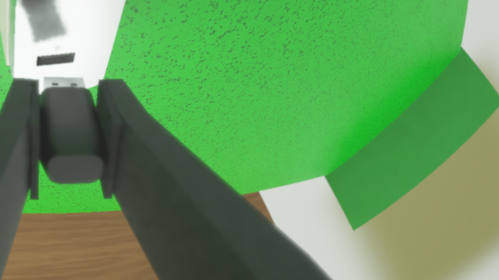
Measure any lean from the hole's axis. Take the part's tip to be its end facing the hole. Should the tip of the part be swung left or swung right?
It should be swung left.

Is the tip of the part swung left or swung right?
It's swung right.

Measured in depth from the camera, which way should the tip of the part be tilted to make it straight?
Toward the camera
